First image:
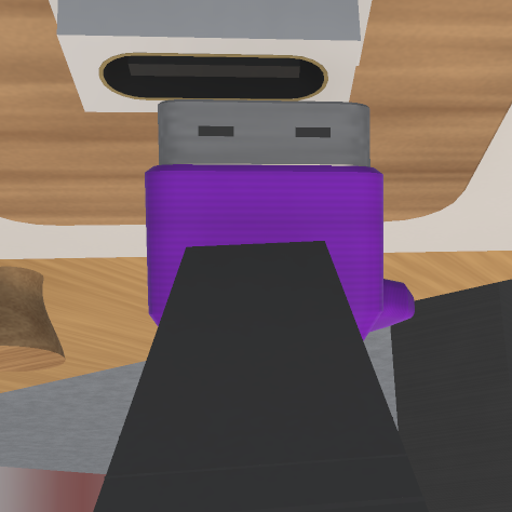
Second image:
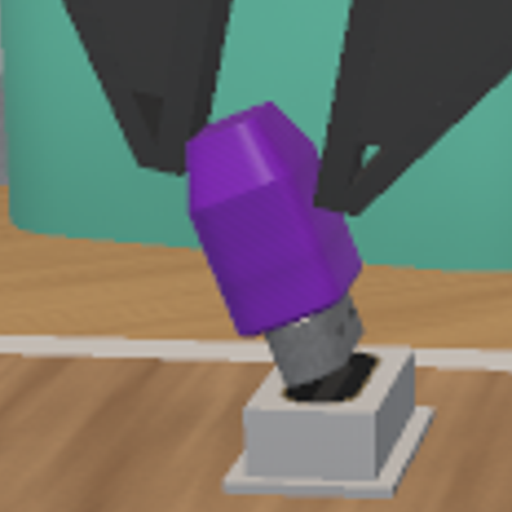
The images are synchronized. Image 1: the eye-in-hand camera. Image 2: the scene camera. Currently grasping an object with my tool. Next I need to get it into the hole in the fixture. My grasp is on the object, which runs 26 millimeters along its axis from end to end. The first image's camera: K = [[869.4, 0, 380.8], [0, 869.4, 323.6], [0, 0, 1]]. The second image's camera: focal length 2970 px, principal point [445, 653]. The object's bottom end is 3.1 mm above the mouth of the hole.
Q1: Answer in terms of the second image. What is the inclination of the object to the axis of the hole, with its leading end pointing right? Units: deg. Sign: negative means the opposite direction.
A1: +21
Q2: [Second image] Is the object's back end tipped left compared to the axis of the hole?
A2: yes
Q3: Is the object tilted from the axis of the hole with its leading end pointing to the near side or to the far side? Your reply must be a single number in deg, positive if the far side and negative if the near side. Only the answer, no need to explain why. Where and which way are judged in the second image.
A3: -5
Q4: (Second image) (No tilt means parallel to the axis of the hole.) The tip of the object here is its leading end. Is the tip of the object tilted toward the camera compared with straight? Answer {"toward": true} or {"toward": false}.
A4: {"toward": true}
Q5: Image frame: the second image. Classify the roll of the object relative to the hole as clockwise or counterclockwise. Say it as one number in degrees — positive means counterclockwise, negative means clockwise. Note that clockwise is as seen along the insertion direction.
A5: +2
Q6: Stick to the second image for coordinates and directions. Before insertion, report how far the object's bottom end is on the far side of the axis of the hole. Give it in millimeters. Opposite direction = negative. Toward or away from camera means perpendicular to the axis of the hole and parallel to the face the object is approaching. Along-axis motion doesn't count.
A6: -4.6
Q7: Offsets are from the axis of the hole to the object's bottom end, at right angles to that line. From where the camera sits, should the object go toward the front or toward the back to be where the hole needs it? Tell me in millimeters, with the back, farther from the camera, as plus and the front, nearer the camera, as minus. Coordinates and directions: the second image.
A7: +4.6 mm
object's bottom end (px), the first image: [265, 105]
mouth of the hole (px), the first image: [216, 78]
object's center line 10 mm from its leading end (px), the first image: [266, 209]
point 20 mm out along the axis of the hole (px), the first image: [220, 271]
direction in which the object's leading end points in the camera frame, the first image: [0.00, -1.00, -0.10]
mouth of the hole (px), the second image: [331, 377]
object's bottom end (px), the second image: [326, 359]
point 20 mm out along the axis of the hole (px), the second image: [328, 186]
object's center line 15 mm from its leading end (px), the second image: [271, 222]
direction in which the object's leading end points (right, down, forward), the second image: [0.36, 0.90, 0.26]
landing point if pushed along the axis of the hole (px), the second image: [326, 388]
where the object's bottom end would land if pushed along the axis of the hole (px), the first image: [264, 77]
